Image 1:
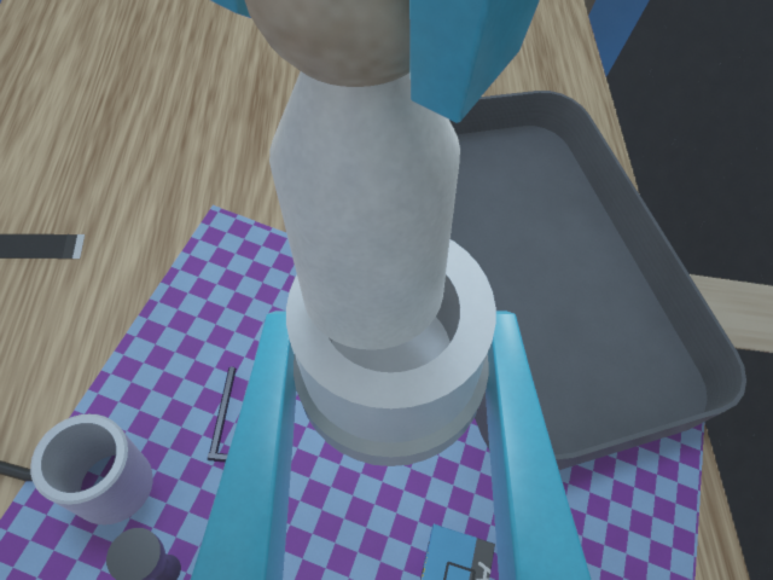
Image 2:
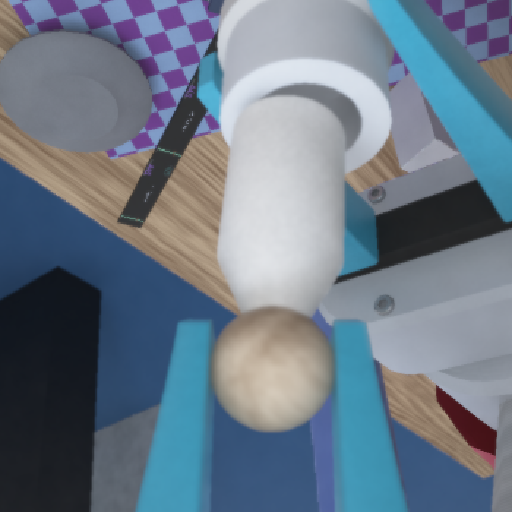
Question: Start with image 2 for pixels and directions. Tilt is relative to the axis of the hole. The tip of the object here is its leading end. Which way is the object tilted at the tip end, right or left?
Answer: Right
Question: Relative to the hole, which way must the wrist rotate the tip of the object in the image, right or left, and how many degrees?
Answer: Left, 2 degrees
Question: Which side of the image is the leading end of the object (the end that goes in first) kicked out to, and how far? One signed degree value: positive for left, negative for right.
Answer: -2°
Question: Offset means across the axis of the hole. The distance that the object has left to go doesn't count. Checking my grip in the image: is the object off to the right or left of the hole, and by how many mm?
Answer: Left, 2.7 mm
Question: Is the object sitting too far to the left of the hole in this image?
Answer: Yes
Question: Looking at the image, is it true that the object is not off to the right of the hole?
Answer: Yes
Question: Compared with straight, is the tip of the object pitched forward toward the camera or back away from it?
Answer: The tip is pitched back away from the camera.
